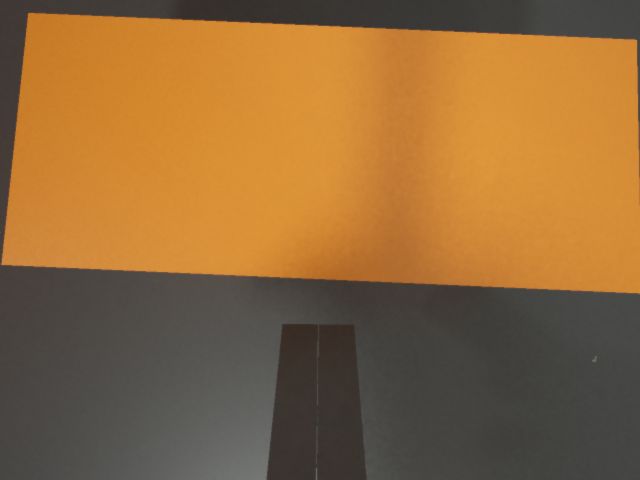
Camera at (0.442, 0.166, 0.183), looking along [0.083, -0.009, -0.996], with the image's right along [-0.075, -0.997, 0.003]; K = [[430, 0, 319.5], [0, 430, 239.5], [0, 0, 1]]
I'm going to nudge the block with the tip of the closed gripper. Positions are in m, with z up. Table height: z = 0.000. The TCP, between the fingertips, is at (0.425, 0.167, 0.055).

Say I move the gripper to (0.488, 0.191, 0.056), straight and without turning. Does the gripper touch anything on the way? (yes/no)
yes

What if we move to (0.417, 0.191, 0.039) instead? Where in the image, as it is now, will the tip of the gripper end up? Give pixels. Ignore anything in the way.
(248, 360)

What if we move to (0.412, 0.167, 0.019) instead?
(320, 357)

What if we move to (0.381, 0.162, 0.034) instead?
(344, 459)

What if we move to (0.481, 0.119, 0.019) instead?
(431, 167)
